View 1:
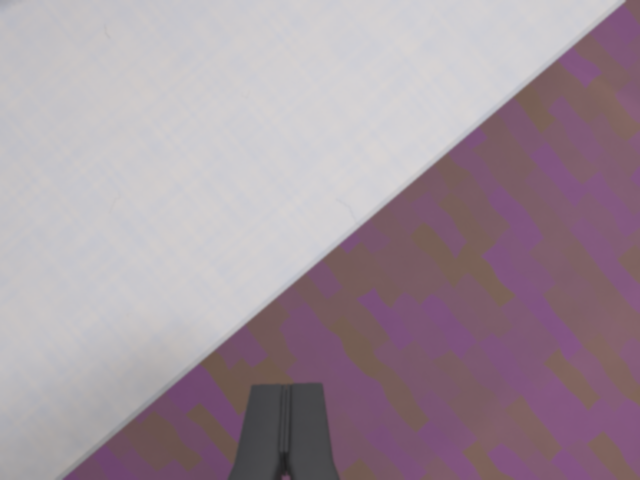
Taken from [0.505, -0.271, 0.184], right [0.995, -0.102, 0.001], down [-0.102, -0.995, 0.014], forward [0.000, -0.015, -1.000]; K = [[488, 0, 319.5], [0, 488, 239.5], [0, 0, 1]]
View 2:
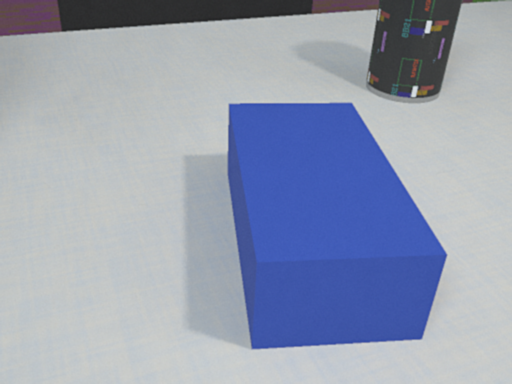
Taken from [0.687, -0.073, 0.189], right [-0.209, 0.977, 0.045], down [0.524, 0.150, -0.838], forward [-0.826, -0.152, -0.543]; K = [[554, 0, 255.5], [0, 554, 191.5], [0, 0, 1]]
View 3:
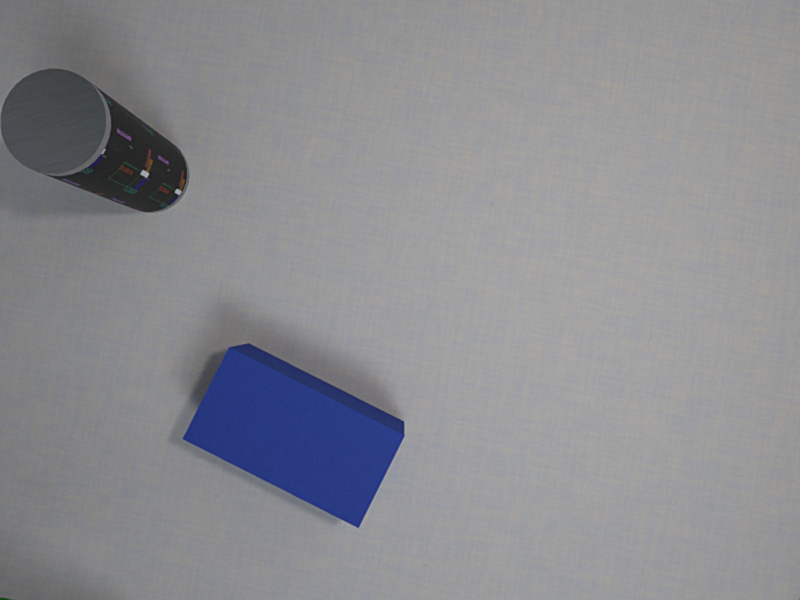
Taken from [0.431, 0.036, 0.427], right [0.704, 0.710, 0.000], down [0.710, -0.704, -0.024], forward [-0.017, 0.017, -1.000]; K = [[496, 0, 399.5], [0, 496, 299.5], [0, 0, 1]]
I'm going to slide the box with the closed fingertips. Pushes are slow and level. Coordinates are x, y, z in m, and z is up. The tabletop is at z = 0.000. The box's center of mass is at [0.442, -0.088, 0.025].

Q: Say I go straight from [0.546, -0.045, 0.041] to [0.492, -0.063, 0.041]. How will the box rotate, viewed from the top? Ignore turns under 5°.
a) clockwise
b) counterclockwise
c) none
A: c
